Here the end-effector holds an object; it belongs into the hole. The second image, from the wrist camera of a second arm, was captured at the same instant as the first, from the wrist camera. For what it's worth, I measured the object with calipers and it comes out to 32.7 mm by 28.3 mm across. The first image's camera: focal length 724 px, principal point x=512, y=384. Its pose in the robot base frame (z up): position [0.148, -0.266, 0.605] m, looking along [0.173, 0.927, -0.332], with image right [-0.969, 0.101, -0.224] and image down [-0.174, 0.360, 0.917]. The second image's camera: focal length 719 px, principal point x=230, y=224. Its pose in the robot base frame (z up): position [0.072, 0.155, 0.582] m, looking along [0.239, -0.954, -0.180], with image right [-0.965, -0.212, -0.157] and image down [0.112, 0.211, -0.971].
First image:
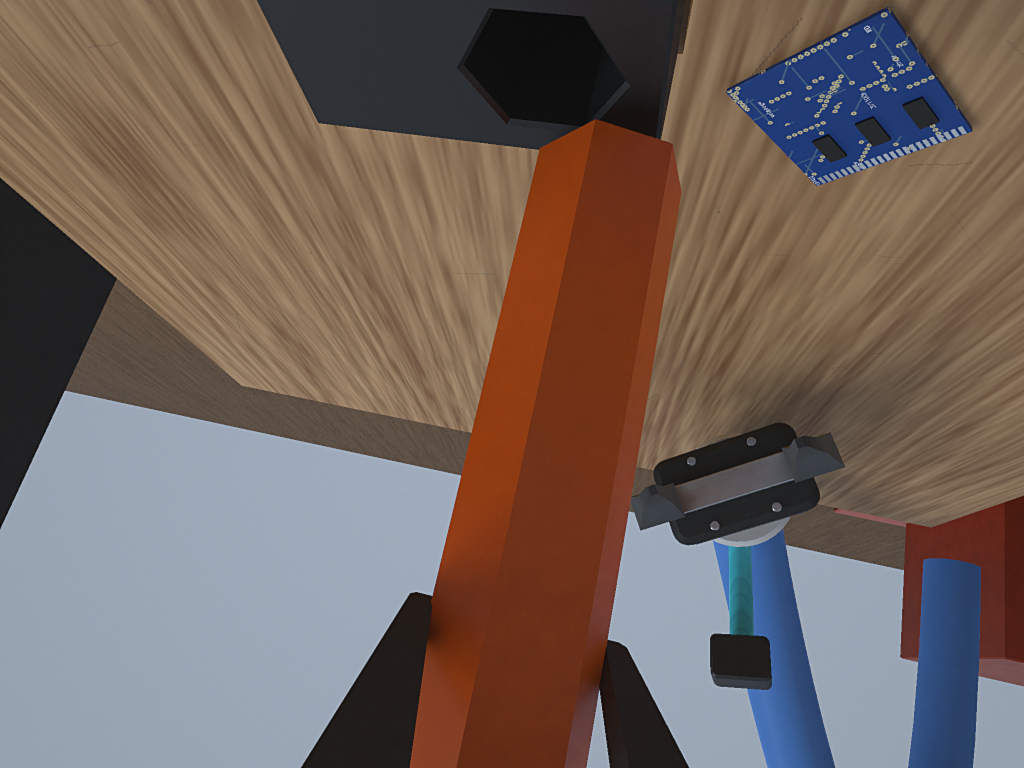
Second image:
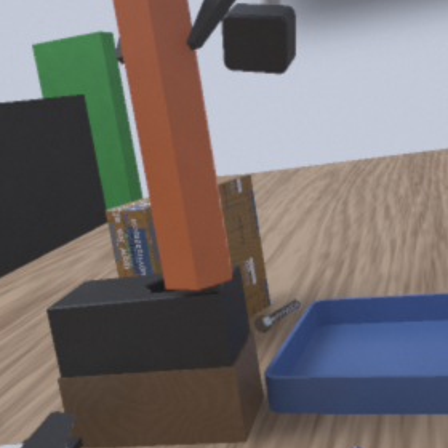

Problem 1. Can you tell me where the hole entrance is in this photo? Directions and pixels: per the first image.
x=541, y=76
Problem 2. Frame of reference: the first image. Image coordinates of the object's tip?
x=612, y=167
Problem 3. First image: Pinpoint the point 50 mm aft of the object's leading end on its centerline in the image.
x=569, y=380
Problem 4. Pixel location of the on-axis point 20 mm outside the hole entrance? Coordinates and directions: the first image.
x=519, y=158
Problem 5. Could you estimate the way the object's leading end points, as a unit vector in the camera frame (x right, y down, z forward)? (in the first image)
[0.21, -0.93, 0.30]
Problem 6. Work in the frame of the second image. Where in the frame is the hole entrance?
x=180, y=281
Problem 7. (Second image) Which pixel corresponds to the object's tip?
x=199, y=279
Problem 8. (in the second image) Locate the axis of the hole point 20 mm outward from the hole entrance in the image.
x=172, y=240
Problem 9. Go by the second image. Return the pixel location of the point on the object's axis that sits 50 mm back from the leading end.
x=180, y=166
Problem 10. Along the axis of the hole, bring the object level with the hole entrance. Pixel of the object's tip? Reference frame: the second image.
x=201, y=290
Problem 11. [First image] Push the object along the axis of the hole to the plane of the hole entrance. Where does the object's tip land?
x=616, y=148
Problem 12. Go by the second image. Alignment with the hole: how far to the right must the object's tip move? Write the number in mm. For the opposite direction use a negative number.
-8.9
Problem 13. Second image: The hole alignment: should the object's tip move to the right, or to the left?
Left
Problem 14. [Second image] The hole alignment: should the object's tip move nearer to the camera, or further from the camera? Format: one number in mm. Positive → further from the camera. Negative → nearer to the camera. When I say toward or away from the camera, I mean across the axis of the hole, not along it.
22.8
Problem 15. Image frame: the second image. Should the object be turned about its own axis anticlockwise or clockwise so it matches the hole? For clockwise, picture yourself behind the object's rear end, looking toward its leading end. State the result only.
Anticlockwise
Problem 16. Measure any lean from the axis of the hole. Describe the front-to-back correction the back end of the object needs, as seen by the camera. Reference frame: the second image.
Leaning away from the camera
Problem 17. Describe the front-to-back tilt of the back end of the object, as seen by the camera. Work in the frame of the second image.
Leaning toward the camera
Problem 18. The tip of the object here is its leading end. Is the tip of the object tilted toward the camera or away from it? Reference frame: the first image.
toward
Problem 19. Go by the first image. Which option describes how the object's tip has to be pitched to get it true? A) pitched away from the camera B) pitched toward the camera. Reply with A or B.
A
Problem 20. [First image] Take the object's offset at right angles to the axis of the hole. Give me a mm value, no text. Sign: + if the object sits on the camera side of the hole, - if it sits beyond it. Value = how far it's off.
-15.8
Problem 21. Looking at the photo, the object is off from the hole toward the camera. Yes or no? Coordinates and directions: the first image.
No
